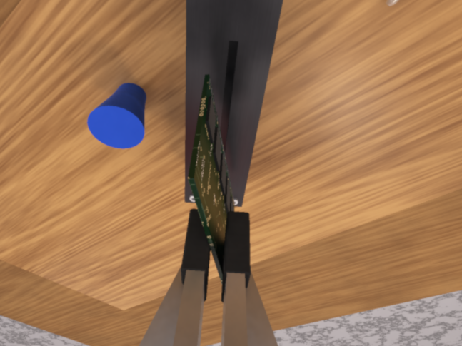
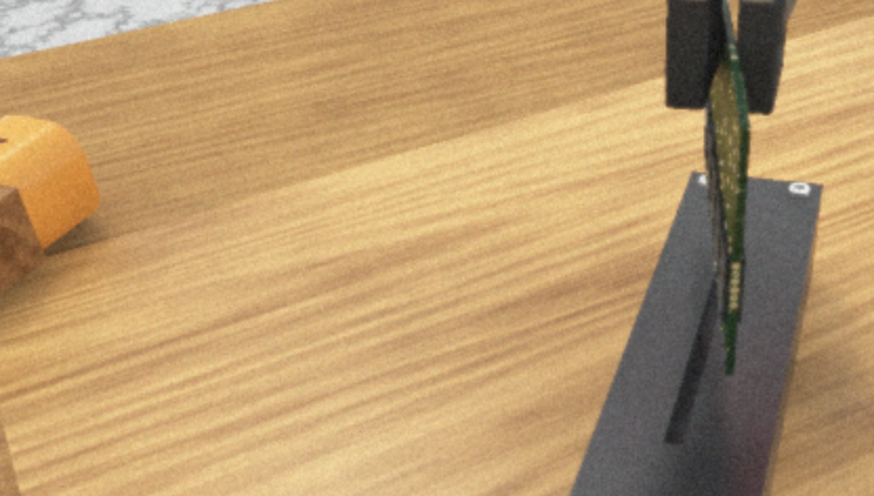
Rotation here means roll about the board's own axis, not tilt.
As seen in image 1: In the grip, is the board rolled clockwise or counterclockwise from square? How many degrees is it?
11 degrees counterclockwise
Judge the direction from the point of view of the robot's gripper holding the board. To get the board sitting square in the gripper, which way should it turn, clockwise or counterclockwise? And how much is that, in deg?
11 degrees clockwise
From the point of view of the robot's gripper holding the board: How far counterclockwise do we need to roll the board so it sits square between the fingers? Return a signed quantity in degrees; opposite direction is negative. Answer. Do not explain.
-11
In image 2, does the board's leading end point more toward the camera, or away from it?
Away
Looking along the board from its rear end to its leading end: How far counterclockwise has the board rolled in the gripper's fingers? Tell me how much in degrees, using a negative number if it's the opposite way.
+11
